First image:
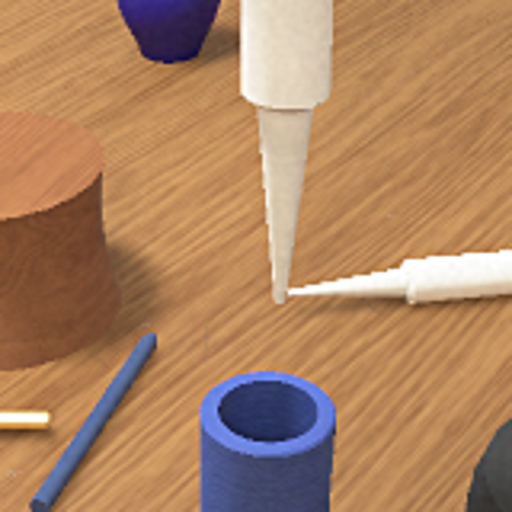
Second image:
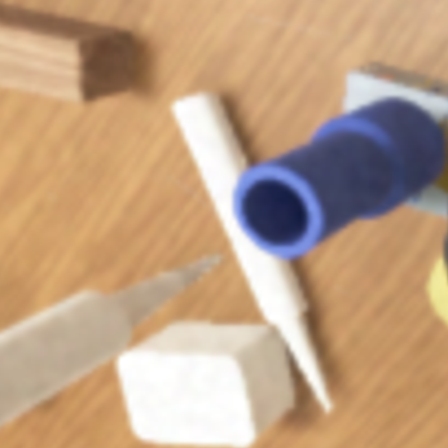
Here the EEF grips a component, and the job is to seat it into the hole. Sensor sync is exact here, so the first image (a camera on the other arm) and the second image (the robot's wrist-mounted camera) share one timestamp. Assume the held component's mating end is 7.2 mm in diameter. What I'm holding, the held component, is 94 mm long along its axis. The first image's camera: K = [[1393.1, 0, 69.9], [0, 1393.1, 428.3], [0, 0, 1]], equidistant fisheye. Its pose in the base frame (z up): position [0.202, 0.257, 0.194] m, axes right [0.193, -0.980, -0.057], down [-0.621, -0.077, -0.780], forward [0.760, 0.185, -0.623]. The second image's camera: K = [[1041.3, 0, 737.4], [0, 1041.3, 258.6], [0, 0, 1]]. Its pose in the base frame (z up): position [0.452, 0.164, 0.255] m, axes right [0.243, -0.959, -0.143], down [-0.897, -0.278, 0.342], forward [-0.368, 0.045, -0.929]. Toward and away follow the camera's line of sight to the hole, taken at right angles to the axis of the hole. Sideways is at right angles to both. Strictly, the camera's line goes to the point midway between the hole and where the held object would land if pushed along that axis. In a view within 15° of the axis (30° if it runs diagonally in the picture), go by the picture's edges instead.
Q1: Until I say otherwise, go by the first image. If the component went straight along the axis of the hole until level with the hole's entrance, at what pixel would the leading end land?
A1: (275, 419)
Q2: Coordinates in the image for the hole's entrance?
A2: (268, 410)
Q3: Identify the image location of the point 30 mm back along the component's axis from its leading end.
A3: (285, 97)
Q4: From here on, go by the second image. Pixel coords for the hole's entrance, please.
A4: (275, 212)
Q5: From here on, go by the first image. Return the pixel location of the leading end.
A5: (279, 300)
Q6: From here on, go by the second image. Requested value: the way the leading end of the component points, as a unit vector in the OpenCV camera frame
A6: [0.14, -0.34, 0.93]
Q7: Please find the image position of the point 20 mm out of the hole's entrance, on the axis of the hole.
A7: (214, 245)
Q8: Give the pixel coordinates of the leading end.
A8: (219, 256)
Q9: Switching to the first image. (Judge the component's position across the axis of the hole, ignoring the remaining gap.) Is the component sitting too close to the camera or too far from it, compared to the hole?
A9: Too close
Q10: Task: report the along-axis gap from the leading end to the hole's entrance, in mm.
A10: 20.2 mm
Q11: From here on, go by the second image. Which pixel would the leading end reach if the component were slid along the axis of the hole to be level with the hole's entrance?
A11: (279, 222)
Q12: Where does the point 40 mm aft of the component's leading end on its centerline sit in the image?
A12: (55, 348)
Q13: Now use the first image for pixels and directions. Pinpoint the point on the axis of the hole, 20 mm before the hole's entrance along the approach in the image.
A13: (272, 293)
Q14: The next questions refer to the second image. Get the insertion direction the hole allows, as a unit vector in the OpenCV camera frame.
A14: [0.14, -0.34, 0.93]
